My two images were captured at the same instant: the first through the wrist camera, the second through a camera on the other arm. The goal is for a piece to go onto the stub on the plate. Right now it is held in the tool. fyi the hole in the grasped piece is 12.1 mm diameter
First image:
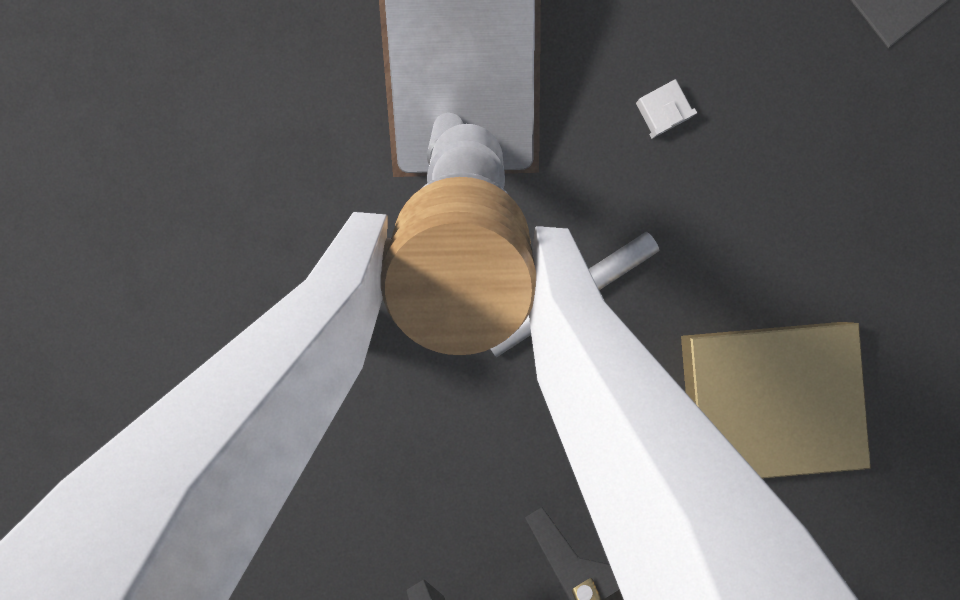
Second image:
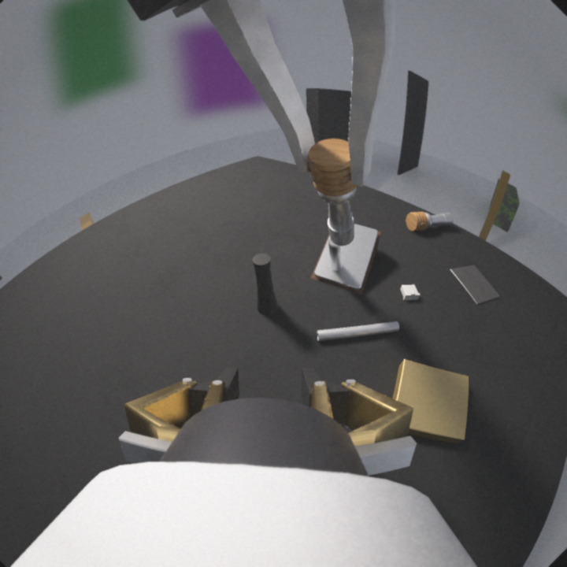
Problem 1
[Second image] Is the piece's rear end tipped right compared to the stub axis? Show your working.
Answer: Leading end at [342, 235]
50 mm back along its center line: [337, 194]
If it were straight, that would be at [340, 193]
The difference has a component of 2.5 px left
At about 1.5 px/mm, that's 2.5 / 1.5 = 1.7 mm
Its rear end leans asin(1.7 / 50) = 2° that way, so its leading end points right
So: no
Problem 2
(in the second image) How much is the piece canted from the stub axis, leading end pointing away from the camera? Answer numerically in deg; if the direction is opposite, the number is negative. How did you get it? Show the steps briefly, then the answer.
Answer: Leading end at [342, 235]
50 mm back along its center line: [337, 194]
If it were straight, that would be at [340, 193]
The difference has a component of 1.4 px toward the camera
At about 1.07 px/mm, that's 1.4 / 1.07 = 1.3 mm
Its rear end leans asin(1.3 / 50) = 1° that way, so its leading end points away from the camera
So: 1
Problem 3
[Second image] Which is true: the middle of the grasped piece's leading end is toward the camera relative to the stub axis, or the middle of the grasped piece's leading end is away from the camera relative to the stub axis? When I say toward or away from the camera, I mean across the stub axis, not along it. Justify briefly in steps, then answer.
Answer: The second image: leading end at [342, 235], stub at [334, 241]
The first image: leading end at [467, 159], stub at [445, 157]
Let g be the gap along the axis, d the offset away from the second image's camera, and s the offset to the right in the second image
s ≈ 6.8 mm
In the second image it looks 4.6 mm out along the axis: 0.55 g + 0.84 d - 0.02 s = 4.6
In the first image it looks -0.2 mm out along the axis: 0.22 g - 0.84 d - 0.49 s = -0.2
Solving: g = 10.2 mm, d = -1.1 mm
So: toward
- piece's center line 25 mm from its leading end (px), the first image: [465, 185]
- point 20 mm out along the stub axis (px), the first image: [443, 173]
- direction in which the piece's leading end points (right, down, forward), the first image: [0.00, -0.45, 0.89]
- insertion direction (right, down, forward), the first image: [-0.02, -0.42, 0.91]
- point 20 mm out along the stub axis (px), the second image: [333, 228]
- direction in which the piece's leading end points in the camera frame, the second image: [0.28, 0.38, 0.88]
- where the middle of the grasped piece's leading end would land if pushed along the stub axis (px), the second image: [342, 242]
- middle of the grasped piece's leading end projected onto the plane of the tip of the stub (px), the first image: [467, 151]
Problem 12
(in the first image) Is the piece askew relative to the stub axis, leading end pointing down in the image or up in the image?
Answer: up
